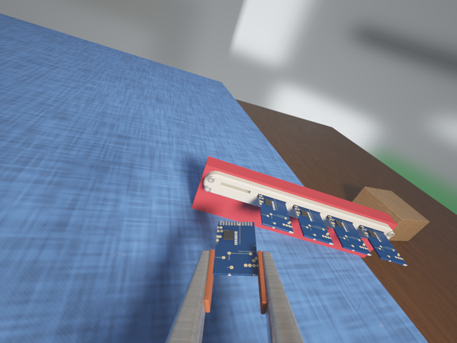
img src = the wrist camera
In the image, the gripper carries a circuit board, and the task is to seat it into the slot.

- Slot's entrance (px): x=235, y=188
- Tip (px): x=236, y=222
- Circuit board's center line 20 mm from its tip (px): x=235, y=243
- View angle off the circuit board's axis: 44°
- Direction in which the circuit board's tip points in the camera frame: [0.04, -0.52, 0.86]
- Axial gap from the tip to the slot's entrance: 41.8 mm
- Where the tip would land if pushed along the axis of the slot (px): x=236, y=188
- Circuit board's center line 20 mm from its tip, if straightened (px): x=235, y=243
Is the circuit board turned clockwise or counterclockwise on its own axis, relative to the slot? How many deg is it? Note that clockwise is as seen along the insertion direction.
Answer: 20° counterclockwise
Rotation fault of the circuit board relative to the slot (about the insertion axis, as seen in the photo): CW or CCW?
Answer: CCW
